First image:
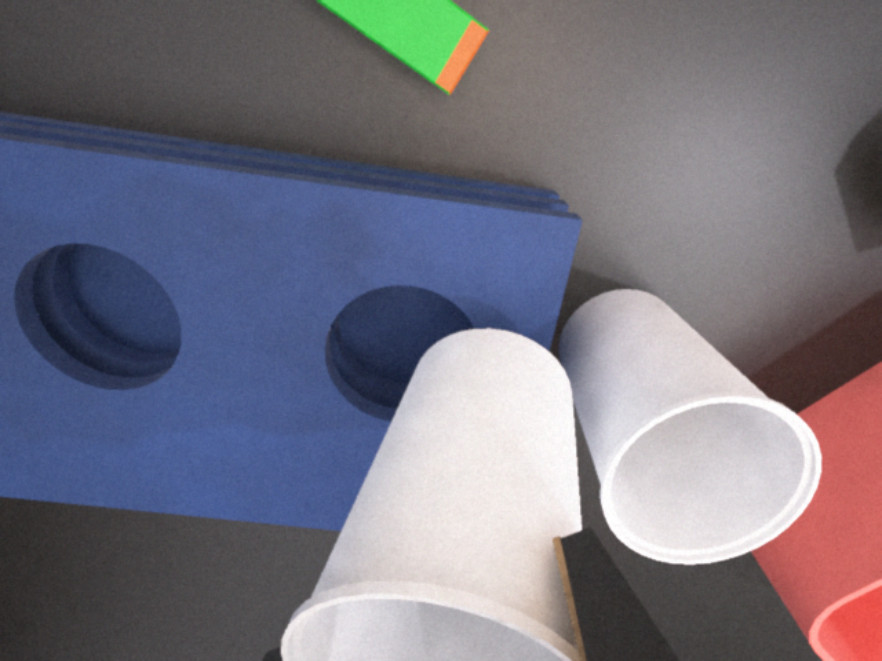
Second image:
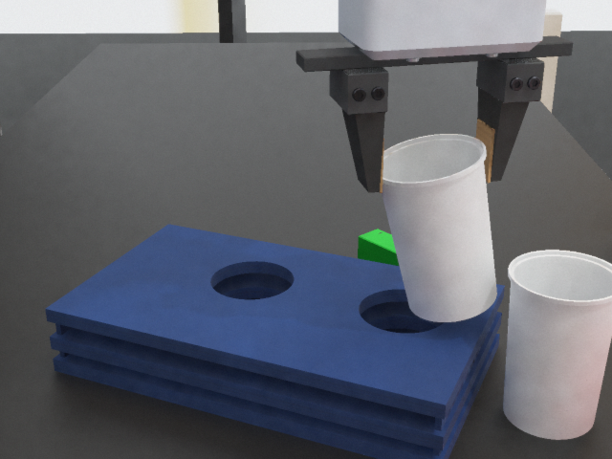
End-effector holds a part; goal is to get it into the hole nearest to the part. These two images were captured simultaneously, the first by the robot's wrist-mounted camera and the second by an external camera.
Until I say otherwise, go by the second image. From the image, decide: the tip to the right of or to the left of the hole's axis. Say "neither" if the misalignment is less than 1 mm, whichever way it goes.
right

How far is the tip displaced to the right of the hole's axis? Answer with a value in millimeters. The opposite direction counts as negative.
24

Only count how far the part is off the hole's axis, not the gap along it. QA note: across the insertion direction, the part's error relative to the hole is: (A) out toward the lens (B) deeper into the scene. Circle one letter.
A

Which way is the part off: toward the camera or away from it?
Toward the camera, 7 mm.

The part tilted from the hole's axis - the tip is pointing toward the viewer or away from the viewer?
away

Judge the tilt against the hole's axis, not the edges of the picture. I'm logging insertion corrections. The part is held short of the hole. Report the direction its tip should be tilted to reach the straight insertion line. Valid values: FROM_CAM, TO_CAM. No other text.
TO_CAM

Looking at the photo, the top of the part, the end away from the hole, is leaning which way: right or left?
left

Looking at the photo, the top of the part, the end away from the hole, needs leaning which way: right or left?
right
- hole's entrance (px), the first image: (403, 358)
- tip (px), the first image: (490, 396)
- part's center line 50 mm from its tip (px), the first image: (460, 556)
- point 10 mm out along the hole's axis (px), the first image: (400, 375)
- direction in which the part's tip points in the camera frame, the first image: [0.19, -0.52, 0.83]
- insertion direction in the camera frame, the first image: [0.00, -0.43, 0.90]
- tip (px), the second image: (452, 296)
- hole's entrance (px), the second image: (403, 310)
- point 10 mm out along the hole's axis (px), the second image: (404, 292)
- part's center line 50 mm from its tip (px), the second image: (436, 206)
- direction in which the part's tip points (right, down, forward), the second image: [0.22, 0.86, 0.45]
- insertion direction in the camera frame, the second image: [0.01, 0.91, 0.41]
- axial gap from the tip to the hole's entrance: 13 mm
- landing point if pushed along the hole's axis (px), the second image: (450, 320)
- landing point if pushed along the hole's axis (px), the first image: (486, 371)
